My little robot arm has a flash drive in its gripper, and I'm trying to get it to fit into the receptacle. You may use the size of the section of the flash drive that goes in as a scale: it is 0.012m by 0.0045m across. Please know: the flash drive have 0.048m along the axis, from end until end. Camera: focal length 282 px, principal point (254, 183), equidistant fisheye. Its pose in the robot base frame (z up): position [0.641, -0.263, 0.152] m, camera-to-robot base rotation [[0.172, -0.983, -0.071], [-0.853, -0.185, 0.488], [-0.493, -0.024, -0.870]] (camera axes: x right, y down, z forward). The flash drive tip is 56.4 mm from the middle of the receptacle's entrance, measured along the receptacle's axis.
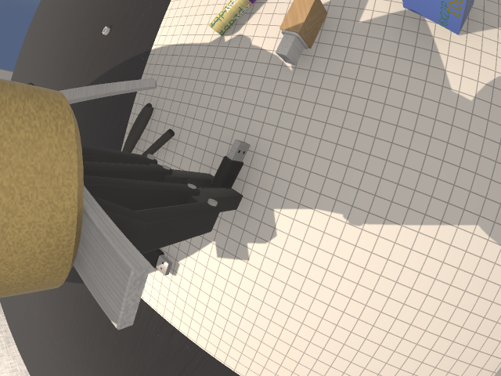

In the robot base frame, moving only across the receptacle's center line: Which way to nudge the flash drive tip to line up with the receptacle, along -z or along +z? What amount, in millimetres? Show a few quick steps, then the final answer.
Move right ≈ 2.1 mm, along [-0.25, -0.81, -0.54]
Move to the far side ≈ -4.1 mm, along [0.16, 0.51, -0.84]
z: 2.1 × -0.54 + -4.1 × -0.84 = 2.3 mm
Final answer: +z, 2.3 mm
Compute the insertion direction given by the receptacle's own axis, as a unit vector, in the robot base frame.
[0.96, -0.29, 0.00]
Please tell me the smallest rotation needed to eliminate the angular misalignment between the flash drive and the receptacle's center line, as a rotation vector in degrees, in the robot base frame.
[0, 0, 3]
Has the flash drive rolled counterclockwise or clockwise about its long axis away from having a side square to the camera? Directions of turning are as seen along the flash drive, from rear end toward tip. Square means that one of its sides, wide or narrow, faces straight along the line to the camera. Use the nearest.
counterclockwise
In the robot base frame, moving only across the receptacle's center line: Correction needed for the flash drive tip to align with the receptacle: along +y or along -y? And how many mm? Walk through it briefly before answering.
Move right ≈ 2.1 mm, along [-0.25, -0.81, -0.54]
Move to the far side ≈ -4.1 mm, along [0.16, 0.51, -0.84]
y: 2.1 × -0.81 + -4.1 × 0.51 = -3.8 mm
Final answer: -y, 3.8 mm
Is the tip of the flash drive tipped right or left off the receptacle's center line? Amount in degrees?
right, 3°
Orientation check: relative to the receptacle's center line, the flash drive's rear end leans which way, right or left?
left
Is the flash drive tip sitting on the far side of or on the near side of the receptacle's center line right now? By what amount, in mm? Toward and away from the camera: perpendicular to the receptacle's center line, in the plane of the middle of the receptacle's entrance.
Can't tell exactly from this view: probably between 0.0 mm and 11.0 mm to the far side. A closer look or another angle would help.
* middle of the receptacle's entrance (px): (285, 59)
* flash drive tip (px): (243, 142)
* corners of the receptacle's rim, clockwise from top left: (278, 53), (285, 55), (293, 64), (286, 62)
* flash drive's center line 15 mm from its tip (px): (232, 163)
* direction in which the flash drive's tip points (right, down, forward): [0.46, -0.86, -0.23]
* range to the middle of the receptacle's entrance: 17.2 cm
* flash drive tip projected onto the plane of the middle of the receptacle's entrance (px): (282, 58)
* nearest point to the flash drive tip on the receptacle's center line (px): (246, 144)
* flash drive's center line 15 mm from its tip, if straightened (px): (233, 164)
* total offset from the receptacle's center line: 4.6 mm
